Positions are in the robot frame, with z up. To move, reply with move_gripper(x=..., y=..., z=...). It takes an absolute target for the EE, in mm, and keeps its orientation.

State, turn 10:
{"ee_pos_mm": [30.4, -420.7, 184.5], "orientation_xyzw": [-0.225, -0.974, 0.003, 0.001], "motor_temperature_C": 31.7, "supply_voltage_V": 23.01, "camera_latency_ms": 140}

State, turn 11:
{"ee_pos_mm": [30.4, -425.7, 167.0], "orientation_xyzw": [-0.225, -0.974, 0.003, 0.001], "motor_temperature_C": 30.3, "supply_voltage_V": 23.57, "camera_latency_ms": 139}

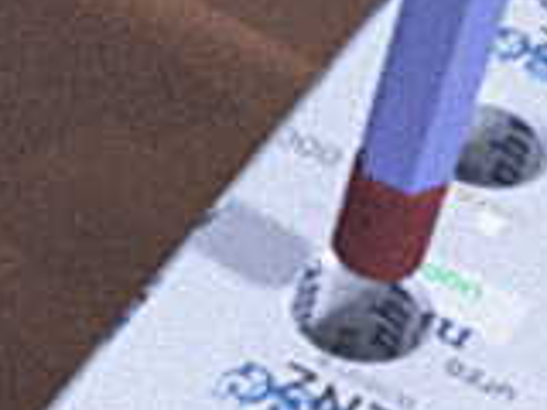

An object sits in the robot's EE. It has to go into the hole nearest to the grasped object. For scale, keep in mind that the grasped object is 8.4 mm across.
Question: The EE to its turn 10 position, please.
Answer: move_gripper(x=30.4, y=-420.7, z=184.5)

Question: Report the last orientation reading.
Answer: [-0.225, -0.974, 0.003, 0.001]
